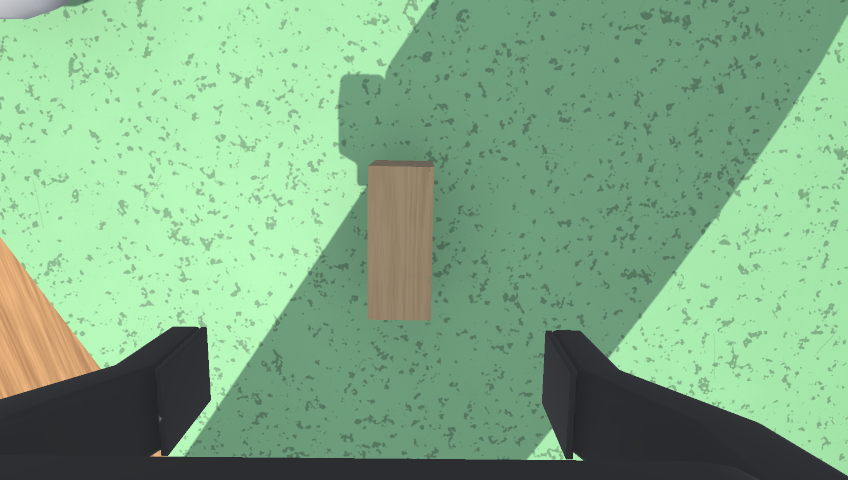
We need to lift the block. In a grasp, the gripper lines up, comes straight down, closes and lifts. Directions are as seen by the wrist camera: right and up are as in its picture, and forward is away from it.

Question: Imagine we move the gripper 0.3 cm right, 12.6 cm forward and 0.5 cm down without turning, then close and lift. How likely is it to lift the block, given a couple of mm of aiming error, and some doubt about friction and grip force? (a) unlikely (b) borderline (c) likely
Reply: b

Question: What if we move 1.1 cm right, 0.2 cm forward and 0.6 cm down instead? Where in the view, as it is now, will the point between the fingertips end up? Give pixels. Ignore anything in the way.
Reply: (427, 389)

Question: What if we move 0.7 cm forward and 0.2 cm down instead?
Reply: (378, 368)

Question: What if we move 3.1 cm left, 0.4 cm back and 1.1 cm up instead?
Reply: (232, 319)

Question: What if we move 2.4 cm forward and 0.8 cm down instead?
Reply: (383, 375)
